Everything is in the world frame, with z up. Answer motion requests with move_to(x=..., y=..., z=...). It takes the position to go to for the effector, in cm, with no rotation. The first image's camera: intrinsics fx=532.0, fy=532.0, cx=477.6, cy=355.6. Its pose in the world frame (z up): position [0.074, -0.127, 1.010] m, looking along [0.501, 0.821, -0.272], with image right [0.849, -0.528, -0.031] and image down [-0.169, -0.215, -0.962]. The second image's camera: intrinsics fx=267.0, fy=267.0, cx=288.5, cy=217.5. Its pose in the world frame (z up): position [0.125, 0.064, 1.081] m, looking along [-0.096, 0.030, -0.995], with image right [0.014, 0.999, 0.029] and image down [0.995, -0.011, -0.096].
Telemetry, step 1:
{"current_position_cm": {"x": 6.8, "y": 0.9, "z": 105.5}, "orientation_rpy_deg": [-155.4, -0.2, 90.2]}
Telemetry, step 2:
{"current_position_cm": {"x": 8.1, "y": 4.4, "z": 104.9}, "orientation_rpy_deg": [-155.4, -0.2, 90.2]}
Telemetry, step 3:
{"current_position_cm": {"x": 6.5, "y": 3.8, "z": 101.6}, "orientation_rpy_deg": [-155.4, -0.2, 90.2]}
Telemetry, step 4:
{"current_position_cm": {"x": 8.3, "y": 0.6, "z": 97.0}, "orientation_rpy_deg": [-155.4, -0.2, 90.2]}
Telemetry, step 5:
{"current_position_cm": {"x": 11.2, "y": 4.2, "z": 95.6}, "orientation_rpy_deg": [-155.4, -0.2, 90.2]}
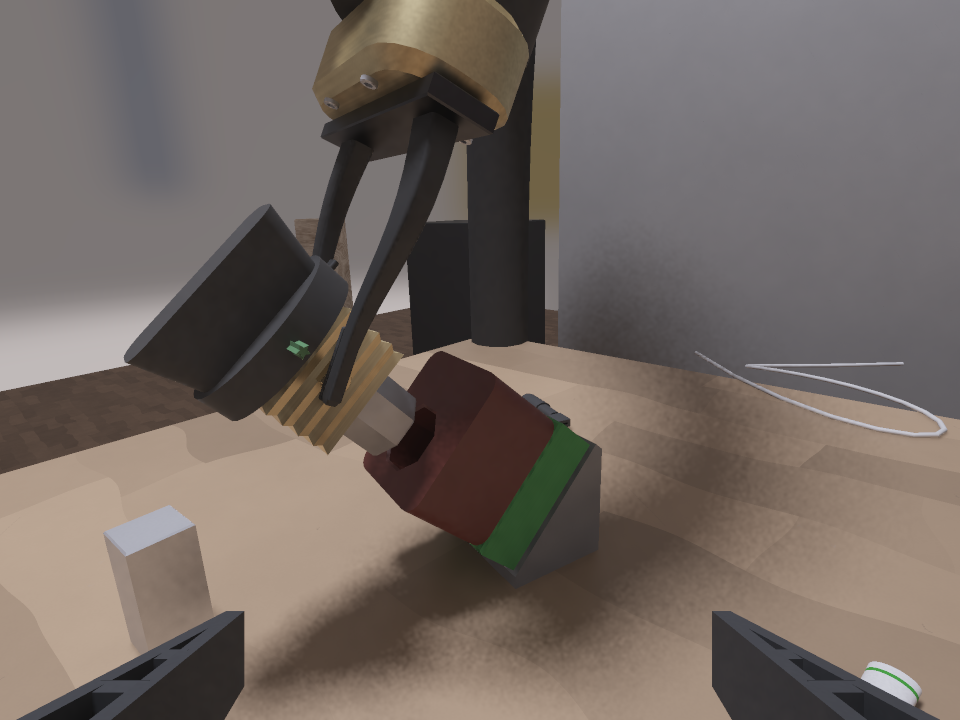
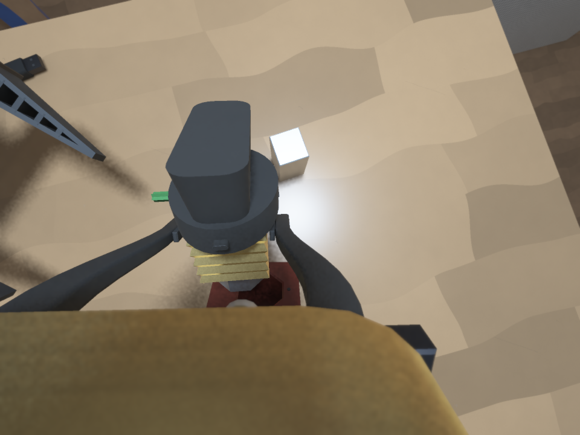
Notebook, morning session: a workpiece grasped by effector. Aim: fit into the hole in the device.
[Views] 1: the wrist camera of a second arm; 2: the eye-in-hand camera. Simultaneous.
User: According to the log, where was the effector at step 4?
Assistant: {"x": 8.3, "y": 0.6, "z": 97.0}

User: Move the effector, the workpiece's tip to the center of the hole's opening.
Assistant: move_to(x=12.3, y=5.1, z=94.5)

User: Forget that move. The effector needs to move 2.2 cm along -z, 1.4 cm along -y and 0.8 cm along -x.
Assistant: move_to(x=10.4, y=2.8, z=93.4)
